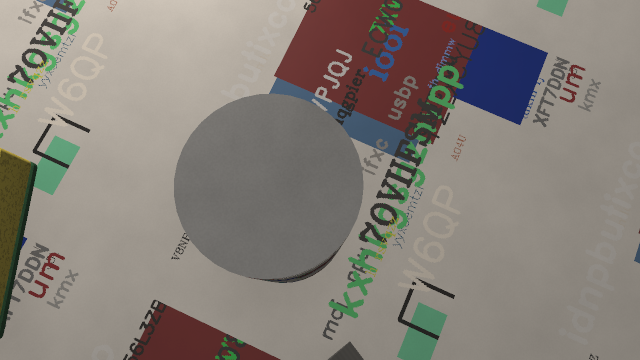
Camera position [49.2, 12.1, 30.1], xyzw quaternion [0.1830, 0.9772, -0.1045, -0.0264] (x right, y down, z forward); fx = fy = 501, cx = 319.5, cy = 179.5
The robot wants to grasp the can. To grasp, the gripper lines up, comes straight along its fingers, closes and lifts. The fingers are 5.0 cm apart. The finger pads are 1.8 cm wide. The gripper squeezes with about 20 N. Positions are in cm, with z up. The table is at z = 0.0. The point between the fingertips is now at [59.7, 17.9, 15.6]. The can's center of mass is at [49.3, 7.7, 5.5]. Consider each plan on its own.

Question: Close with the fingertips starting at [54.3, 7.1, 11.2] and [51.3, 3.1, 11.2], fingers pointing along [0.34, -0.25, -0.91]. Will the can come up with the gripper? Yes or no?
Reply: No

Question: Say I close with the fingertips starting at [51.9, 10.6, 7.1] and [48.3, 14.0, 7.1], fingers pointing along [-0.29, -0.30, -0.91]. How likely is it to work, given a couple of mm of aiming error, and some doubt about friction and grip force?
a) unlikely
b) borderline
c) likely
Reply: a
